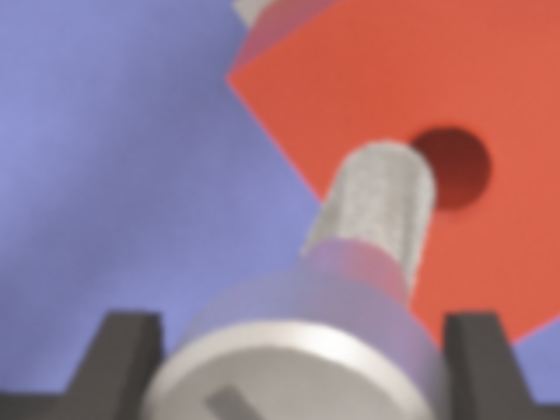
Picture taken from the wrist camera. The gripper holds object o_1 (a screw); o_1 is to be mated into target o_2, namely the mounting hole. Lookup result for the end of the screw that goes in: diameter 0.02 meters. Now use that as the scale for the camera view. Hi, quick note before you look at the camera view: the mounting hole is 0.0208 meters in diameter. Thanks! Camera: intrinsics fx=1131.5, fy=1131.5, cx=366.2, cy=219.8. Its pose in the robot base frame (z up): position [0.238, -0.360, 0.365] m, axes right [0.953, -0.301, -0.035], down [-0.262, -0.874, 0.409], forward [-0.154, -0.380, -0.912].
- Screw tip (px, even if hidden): (385, 187)
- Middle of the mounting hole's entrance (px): (446, 172)
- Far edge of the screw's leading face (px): (386, 229)
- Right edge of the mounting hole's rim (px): (494, 172)
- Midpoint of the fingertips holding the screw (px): (303, 355)
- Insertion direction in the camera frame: [0.03, -0.41, 0.91]
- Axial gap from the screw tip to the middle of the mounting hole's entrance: 23 mm
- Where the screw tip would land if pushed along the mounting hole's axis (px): (387, 147)
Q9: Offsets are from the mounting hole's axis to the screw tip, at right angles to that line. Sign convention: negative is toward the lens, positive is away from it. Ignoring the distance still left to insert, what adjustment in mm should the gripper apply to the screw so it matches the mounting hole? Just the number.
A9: 6
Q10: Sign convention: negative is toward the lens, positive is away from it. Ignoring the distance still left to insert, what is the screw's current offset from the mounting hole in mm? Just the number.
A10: -6
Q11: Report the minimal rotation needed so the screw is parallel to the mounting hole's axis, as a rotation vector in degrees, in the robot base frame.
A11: [4, 5, 0]
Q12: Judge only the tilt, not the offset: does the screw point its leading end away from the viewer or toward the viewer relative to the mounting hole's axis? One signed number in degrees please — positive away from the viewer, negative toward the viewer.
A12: 3
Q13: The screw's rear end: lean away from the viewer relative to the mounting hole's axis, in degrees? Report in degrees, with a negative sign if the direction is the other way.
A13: -3
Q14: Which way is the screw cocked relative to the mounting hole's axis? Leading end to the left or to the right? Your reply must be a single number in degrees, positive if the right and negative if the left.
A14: 6
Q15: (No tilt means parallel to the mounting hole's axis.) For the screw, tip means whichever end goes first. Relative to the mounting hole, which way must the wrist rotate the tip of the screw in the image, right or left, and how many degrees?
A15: Left, 6 degrees
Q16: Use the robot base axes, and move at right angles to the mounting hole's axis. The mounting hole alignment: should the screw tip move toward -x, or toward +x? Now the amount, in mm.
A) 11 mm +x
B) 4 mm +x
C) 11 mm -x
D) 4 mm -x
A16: A
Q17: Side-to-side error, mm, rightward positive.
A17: -13 mm
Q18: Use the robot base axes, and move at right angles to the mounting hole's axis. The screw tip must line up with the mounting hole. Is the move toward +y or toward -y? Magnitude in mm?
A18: -y, 9 mm
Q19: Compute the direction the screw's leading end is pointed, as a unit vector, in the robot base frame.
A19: [0.08, -0.07, -0.99]
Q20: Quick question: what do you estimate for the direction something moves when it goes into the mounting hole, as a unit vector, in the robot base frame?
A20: [0.00, 0.00, -1.00]
